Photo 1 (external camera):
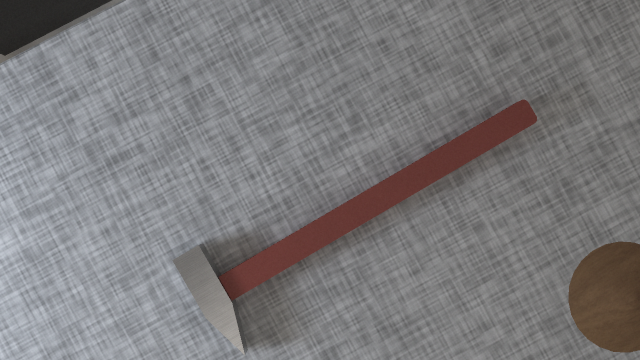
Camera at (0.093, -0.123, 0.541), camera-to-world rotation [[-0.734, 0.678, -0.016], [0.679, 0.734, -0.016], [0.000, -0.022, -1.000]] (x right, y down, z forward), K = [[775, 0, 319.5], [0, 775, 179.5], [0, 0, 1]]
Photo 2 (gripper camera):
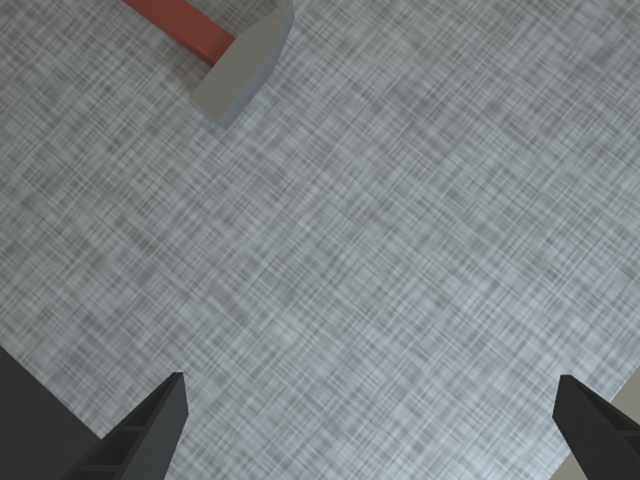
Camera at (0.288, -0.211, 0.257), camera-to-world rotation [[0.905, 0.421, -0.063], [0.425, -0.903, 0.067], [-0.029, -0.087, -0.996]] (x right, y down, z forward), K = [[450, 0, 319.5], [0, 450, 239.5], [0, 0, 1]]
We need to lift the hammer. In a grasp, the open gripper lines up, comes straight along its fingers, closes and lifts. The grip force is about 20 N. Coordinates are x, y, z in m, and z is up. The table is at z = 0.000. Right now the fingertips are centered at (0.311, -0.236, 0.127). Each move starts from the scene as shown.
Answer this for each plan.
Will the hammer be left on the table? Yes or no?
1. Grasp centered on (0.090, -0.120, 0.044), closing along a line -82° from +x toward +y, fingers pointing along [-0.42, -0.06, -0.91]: Yes
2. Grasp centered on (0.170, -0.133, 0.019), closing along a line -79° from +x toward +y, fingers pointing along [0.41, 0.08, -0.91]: Yes
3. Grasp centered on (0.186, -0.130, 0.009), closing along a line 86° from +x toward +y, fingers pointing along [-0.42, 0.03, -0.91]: No
